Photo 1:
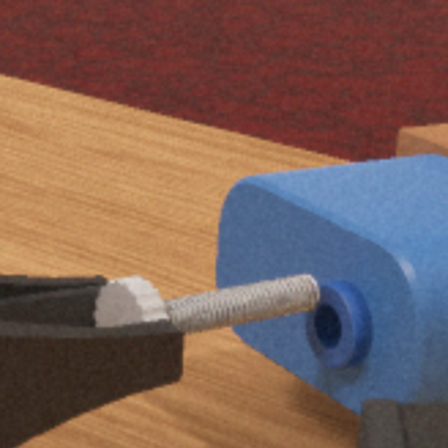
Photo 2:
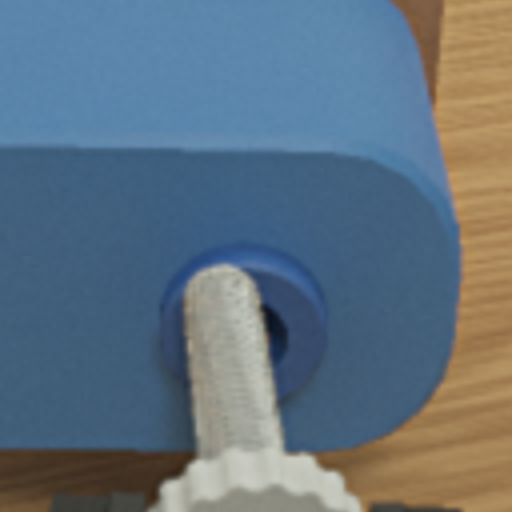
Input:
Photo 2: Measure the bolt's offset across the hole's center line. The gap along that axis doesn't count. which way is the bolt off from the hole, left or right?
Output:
left

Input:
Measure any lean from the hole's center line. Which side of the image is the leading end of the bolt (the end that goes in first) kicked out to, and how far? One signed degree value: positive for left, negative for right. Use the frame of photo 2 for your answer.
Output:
4°

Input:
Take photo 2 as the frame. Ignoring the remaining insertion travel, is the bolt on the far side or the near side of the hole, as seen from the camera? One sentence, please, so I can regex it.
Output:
It is on the near side.
